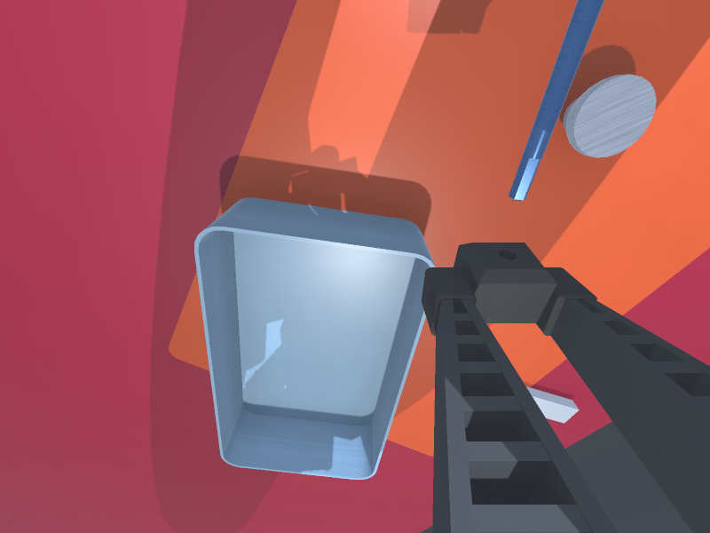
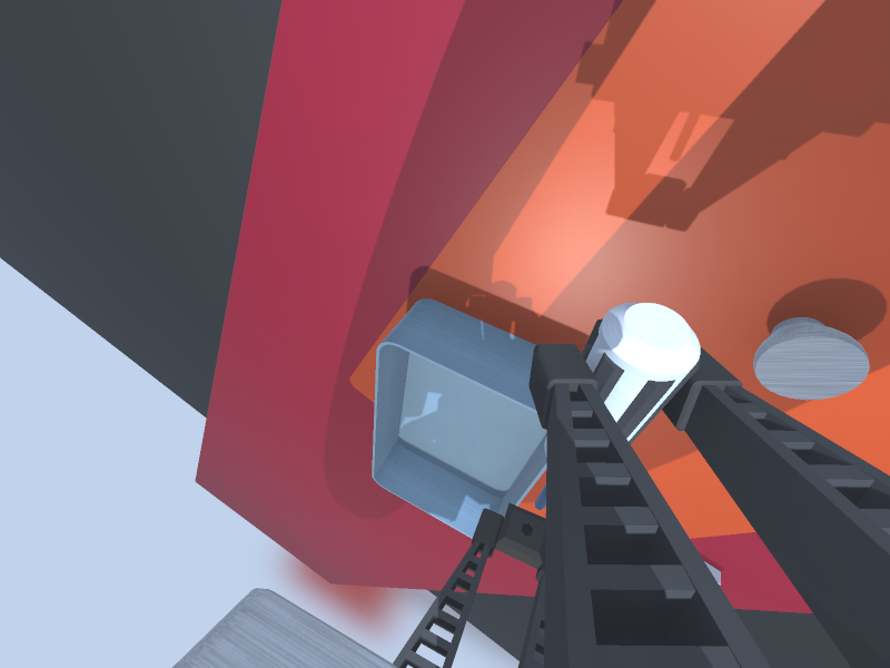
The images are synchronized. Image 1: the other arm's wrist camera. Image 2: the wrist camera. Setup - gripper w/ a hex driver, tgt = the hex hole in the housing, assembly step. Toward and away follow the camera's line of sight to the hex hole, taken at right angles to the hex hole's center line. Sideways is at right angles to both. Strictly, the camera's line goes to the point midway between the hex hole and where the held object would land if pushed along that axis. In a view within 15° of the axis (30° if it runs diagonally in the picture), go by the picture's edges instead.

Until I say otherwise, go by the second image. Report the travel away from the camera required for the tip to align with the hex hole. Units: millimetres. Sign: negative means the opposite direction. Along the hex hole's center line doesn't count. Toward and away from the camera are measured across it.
-7.0
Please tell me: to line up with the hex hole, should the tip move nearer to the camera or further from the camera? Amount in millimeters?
7.0 mm nearer
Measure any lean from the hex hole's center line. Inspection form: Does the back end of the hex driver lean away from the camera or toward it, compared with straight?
The back end leans 2° away from the camera.
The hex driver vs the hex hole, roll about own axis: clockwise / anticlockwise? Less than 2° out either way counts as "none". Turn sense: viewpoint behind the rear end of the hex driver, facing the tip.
anticlockwise
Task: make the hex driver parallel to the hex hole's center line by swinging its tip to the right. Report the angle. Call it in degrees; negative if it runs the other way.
2
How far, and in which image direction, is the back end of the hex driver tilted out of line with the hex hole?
2° to the right
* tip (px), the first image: (516, 197)
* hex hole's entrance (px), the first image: (508, 254)
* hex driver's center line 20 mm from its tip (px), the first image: (550, 107)
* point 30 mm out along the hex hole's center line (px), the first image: (555, 126)
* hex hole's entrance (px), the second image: (527, 529)
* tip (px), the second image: (539, 505)
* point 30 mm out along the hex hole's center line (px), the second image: (538, 507)
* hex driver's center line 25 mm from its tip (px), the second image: (554, 482)
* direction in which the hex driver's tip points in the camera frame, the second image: [-0.01, 0.64, 0.77]
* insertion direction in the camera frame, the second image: [0.04, 0.64, 0.77]
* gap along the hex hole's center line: 12.0 mm
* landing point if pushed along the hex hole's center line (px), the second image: (534, 513)
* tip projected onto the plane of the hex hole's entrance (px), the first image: (502, 239)
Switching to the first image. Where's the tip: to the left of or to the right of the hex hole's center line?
left
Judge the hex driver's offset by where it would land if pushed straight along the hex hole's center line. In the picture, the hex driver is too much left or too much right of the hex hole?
Too much left
